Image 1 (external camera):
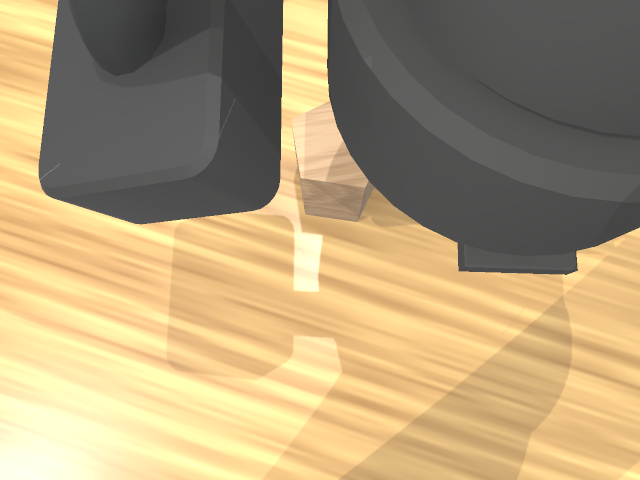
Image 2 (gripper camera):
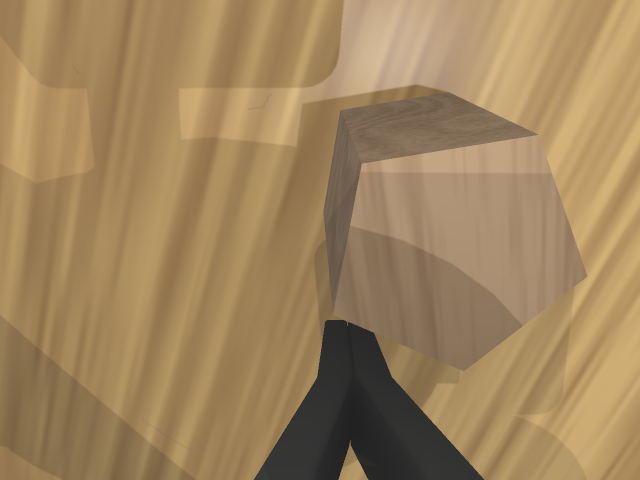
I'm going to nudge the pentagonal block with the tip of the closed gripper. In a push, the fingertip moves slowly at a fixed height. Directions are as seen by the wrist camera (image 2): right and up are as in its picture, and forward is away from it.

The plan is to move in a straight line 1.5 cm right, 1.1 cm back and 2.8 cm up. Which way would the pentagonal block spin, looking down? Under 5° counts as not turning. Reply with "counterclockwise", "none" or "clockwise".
counterclockwise

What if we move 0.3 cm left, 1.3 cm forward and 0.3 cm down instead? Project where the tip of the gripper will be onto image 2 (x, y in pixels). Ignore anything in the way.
(329, 356)

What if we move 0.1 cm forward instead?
(345, 353)

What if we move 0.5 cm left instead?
(323, 354)

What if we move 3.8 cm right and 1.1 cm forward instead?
(503, 344)

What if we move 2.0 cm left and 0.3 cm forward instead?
(252, 351)
